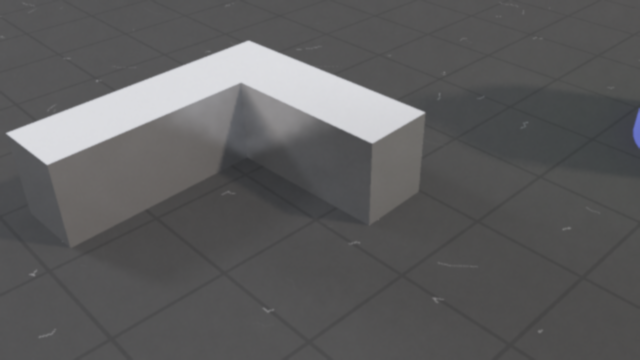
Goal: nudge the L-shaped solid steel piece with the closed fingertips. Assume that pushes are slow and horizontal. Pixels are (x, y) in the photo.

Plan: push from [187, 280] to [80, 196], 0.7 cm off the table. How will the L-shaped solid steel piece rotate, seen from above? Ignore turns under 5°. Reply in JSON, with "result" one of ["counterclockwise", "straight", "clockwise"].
{"result": "clockwise"}
